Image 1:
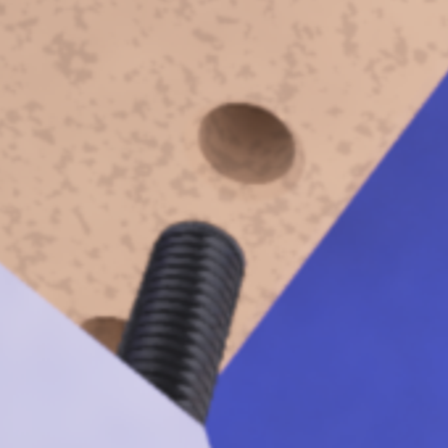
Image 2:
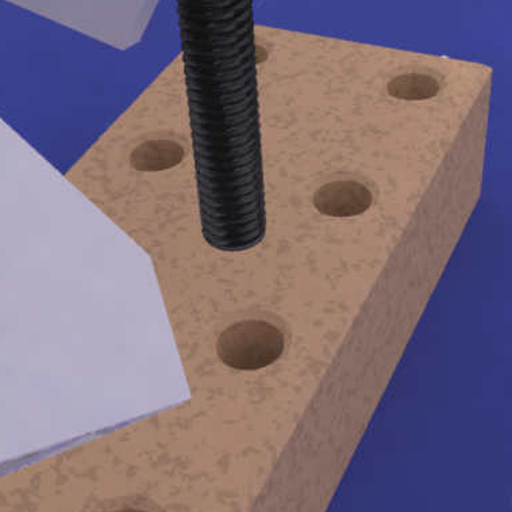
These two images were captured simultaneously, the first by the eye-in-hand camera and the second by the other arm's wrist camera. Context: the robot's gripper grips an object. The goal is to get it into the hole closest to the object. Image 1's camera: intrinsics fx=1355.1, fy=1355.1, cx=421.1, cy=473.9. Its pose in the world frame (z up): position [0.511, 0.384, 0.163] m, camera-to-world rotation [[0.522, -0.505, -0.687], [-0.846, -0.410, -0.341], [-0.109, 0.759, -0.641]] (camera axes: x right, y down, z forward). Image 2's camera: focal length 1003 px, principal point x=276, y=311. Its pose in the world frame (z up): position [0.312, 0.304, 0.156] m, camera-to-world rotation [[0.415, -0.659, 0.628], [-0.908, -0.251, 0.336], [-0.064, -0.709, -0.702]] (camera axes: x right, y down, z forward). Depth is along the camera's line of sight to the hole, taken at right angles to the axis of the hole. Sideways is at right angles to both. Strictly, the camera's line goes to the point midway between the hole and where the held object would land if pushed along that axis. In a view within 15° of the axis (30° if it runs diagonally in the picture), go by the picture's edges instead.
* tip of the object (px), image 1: x=200, y=255
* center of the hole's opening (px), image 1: x=244, y=151
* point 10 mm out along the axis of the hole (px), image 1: x=226, y=206
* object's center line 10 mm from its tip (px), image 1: x=181, y=319
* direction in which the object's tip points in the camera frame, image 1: [0.08, -0.74, 0.67]
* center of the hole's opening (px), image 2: x=249, y=338
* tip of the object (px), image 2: x=234, y=232
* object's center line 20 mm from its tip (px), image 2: x=224, y=118
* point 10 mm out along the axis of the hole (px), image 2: x=244, y=295
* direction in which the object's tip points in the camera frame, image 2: [0.04, 0.73, 0.68]
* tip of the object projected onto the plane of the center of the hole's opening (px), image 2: x=246, y=329
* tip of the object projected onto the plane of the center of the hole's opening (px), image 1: x=239, y=134

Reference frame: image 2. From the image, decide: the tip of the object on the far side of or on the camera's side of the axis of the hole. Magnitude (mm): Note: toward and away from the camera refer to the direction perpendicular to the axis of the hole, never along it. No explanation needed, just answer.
2.3 mm to the far side

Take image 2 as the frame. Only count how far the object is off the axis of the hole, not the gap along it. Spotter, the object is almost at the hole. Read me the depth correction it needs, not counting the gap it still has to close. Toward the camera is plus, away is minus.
+2.3 mm

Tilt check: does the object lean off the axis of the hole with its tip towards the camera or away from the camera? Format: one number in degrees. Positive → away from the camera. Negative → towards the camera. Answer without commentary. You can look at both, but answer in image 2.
-1.8

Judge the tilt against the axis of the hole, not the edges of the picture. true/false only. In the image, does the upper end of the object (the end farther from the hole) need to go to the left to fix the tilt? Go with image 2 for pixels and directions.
true

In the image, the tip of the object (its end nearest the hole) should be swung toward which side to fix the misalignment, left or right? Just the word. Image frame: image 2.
right

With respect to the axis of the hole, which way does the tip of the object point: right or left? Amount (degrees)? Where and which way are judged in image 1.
0.8° left

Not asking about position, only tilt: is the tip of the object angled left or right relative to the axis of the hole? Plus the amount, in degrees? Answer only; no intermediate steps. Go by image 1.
0.8° left

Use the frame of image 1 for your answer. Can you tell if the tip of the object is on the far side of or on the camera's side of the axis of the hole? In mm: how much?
2.1 mm to the camera's side
